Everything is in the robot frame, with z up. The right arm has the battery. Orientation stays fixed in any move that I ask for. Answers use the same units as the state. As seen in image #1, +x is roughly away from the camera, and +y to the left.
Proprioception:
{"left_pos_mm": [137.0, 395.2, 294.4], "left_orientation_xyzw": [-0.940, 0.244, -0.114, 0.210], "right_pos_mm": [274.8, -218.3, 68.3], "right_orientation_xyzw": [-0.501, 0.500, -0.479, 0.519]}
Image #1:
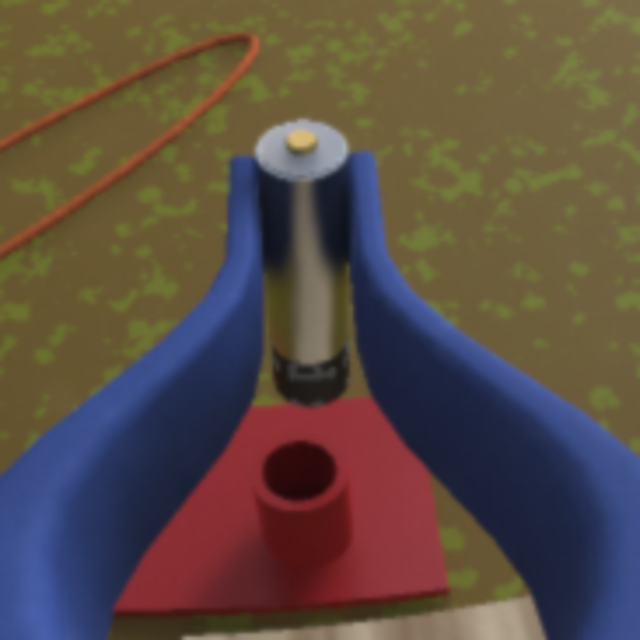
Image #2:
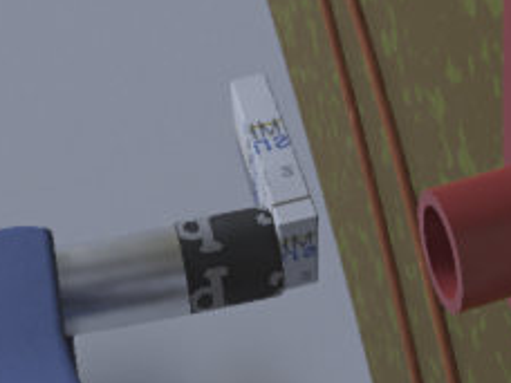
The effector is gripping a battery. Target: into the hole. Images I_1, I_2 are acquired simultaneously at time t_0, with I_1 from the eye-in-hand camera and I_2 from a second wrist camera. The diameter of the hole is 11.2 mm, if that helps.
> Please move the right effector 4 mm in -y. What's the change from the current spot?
[0.0, -4.0, 0.0]

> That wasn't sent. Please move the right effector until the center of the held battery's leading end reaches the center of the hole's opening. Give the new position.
[270.5, -215.4, 50.3]
